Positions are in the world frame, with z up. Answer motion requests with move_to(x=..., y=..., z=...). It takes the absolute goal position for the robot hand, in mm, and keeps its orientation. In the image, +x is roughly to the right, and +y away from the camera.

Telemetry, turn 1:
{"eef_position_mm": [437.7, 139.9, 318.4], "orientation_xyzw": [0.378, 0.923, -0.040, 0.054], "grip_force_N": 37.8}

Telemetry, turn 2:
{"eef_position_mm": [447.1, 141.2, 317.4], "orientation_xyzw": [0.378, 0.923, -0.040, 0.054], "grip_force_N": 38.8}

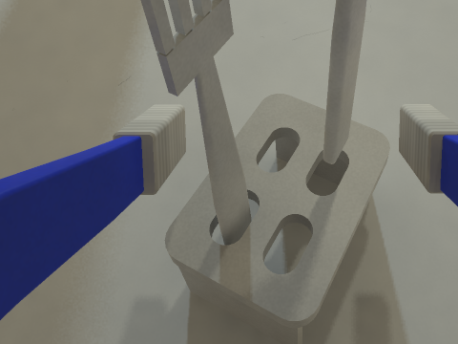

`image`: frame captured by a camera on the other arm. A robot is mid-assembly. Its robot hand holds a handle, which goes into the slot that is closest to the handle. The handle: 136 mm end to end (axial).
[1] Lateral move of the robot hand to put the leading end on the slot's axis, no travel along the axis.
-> move_to(x=445.3, y=143.1, z=317.4)
